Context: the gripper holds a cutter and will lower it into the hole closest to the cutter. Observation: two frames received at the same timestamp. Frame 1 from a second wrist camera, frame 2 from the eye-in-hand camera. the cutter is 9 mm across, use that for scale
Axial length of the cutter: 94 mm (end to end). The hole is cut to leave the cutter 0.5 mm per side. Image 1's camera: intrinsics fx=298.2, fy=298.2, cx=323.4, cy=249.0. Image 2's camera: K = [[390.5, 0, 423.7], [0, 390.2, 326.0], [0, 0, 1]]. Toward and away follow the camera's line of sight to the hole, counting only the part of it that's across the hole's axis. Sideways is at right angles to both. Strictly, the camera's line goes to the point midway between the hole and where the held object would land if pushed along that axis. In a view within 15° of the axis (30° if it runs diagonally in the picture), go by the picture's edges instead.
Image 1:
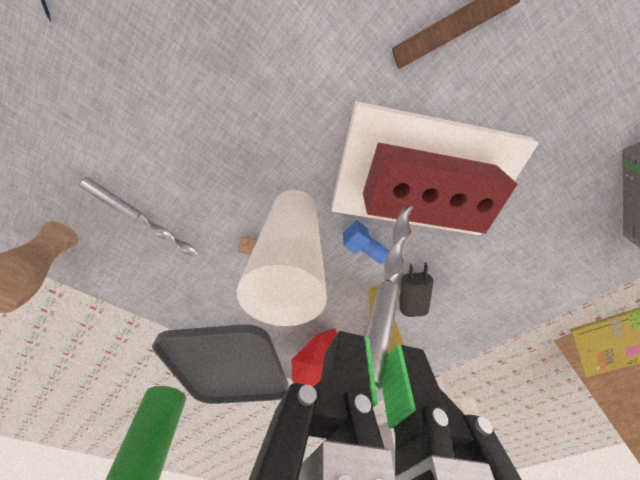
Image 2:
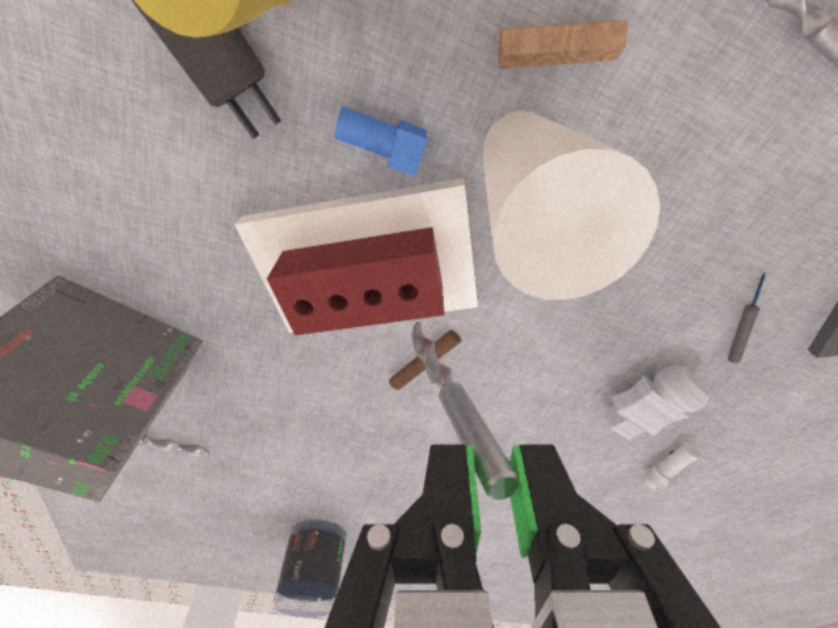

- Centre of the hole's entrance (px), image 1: [401, 191]
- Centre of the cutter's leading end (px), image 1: [406, 210]
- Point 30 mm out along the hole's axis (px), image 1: [413, 217]
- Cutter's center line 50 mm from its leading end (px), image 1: [390, 283]
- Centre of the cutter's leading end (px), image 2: [416, 330]
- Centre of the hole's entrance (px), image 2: [408, 293]
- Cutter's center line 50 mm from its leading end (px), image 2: [449, 390]
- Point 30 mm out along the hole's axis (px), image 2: [406, 331]
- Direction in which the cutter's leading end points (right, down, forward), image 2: [-0.24, -0.39, 0.89]
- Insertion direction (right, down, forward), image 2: [0.00, -0.63, 0.78]
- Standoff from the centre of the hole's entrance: 27.6 mm
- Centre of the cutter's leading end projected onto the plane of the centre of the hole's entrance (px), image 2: [417, 295]
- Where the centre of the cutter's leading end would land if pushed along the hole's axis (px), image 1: [396, 186]

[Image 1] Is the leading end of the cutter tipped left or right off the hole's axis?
Right

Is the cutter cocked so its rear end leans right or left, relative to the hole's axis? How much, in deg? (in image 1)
Left, 20 deg

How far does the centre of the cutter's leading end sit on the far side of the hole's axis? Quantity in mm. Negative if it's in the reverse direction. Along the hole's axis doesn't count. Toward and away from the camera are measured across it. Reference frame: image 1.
-4.5

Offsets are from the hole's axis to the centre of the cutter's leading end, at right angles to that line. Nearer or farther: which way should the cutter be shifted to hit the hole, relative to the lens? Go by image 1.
Farther

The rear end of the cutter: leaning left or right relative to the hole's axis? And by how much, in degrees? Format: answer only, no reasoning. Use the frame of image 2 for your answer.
Right, 13 deg

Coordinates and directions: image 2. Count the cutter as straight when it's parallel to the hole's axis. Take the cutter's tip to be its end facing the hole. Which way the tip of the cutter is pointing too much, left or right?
It points too much to the left.

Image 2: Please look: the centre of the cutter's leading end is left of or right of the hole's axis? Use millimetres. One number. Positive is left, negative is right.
-4.6
